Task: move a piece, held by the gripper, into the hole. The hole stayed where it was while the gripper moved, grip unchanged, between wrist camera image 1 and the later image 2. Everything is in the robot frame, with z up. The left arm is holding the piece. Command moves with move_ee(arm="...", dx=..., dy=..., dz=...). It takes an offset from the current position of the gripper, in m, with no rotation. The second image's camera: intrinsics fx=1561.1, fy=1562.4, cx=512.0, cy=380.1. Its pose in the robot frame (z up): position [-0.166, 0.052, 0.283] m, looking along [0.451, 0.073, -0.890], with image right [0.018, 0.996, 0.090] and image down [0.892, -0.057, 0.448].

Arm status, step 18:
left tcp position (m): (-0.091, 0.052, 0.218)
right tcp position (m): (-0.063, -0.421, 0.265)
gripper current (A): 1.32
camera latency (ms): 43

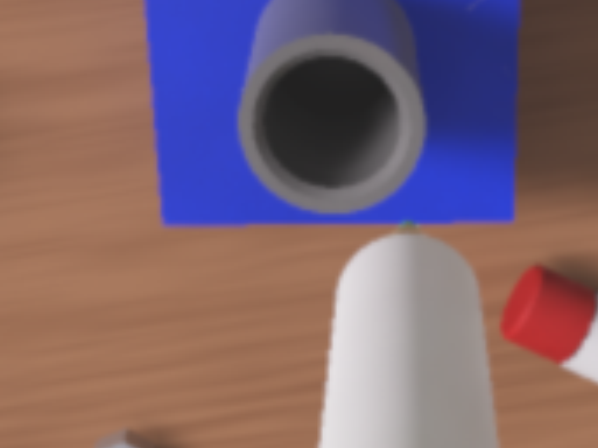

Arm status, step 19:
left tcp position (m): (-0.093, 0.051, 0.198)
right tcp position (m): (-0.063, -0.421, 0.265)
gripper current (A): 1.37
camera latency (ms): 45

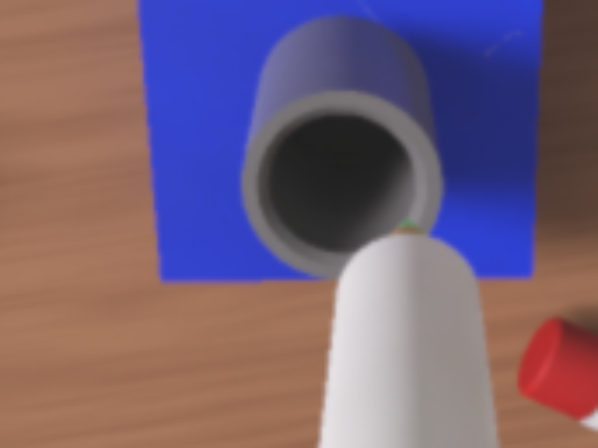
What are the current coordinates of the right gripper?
(-0.063, -0.421, 0.265)
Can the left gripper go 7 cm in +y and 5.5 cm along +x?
move_ee(arm="left", dx=0.055, dy=0.070, dz=0.000)
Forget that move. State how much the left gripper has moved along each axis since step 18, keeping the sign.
(-0.002, -0.001, -0.020)
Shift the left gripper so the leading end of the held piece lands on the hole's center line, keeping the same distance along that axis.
move_ee(arm="left", dx=-0.003, dy=-0.009, dz=0.000)
